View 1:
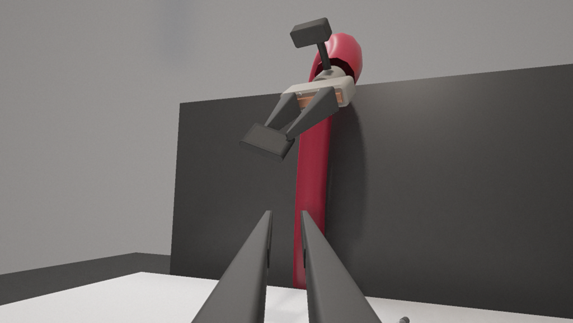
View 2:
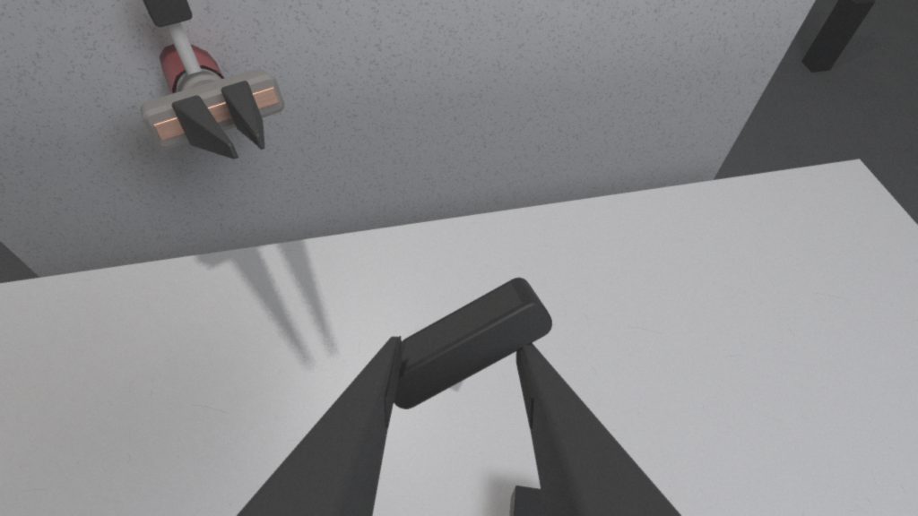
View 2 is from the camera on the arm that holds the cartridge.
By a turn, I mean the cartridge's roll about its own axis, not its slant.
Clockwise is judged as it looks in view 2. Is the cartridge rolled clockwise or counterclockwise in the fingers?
counterclockwise
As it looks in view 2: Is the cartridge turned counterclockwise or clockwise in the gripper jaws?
counterclockwise
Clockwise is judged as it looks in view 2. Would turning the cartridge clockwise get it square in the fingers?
yes
